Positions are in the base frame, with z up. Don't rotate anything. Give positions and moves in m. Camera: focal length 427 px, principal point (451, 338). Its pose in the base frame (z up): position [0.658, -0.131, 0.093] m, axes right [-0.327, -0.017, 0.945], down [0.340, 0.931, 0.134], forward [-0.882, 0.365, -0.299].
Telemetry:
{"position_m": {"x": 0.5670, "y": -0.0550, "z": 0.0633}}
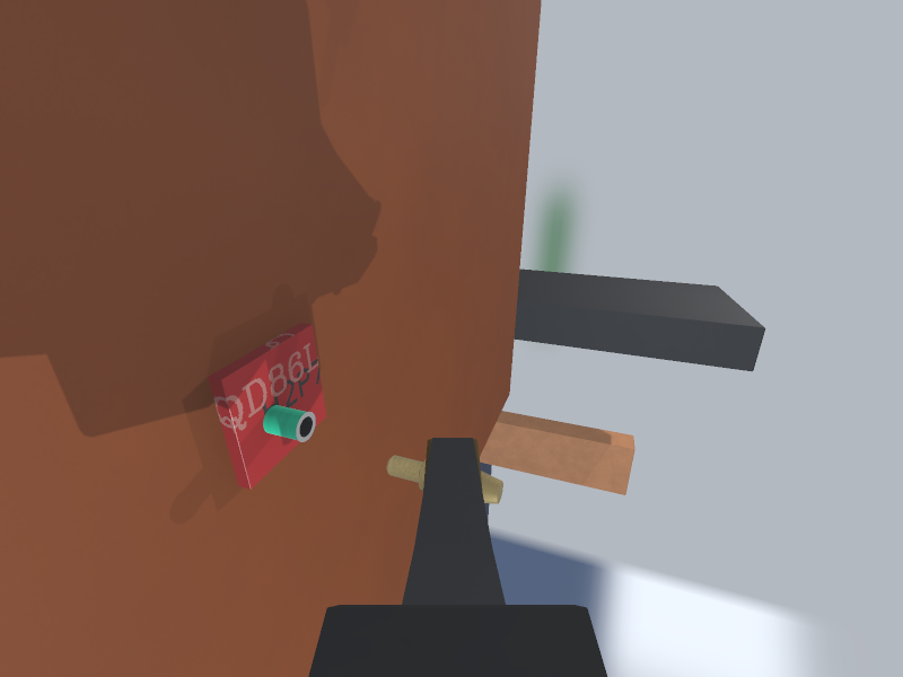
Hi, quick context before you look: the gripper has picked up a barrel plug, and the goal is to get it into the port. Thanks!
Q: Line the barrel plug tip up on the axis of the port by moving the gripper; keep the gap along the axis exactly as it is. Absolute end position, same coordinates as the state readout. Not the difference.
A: {"x": 0.5648, "y": -0.0593, "z": 0.0633}
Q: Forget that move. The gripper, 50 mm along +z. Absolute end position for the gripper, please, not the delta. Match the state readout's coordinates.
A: {"x": 0.5670, "y": -0.0550, "z": 0.1133}
